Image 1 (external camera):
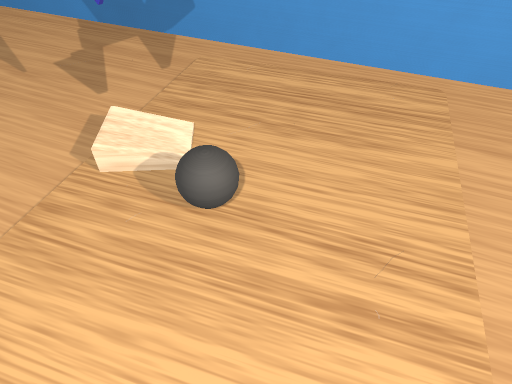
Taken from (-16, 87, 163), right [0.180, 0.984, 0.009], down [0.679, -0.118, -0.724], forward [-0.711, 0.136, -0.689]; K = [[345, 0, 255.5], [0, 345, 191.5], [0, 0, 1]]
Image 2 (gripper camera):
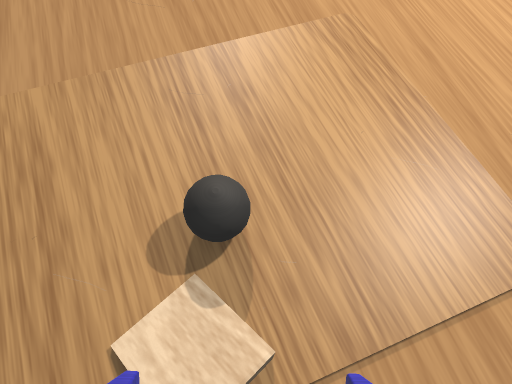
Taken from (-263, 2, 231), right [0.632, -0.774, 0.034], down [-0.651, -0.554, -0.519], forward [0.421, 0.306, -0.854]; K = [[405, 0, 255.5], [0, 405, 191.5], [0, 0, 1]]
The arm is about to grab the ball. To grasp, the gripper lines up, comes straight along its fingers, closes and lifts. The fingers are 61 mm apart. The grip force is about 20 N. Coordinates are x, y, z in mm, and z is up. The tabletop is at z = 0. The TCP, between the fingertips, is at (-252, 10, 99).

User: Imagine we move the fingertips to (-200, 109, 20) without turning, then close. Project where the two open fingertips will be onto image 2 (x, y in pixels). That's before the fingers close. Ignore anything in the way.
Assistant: (118, 206) and (222, 209)

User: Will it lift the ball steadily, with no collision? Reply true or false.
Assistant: false
